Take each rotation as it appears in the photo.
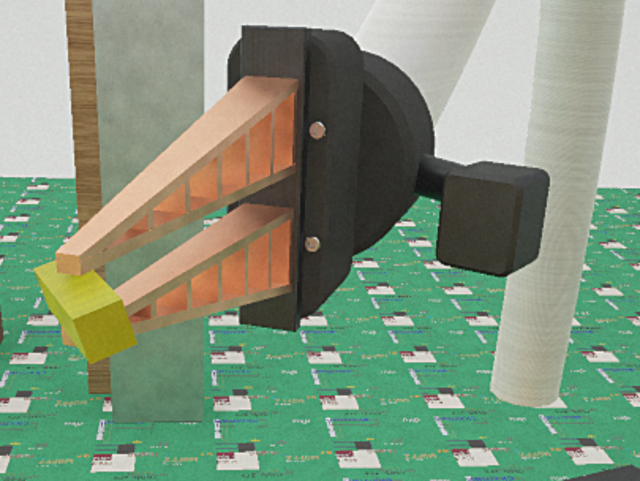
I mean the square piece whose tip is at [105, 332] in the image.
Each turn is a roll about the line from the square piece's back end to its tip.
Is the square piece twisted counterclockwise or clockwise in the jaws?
Counterclockwise
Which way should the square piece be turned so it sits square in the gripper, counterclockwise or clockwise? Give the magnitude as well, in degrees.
Clockwise, 16°
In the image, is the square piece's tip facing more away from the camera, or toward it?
Toward
